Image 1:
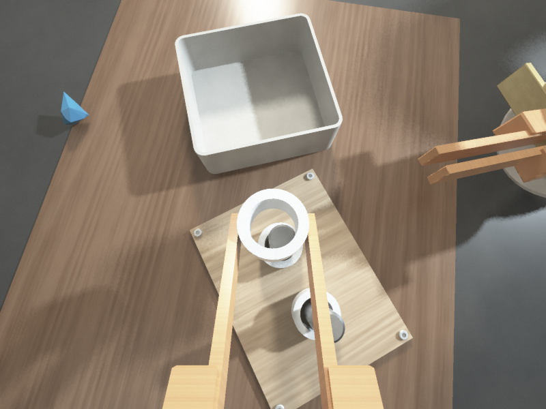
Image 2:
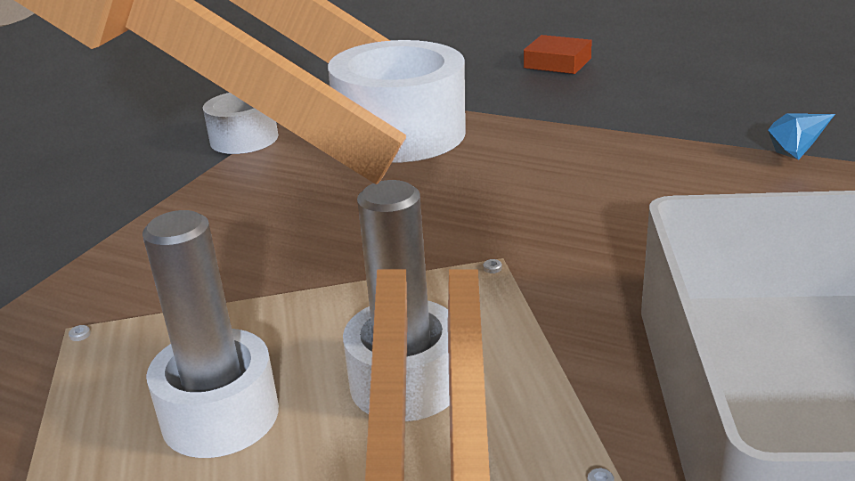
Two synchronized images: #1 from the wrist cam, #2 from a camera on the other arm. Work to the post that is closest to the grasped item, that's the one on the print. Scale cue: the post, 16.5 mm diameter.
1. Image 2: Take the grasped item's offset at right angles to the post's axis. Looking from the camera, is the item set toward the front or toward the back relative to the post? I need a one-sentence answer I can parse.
It is set toward the back.
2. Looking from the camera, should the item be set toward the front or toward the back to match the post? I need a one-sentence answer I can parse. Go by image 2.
It should be set toward the front.
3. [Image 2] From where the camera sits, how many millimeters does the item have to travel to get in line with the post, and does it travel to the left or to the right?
4.4 mm, to the left
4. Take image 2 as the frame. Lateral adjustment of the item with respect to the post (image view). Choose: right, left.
Left
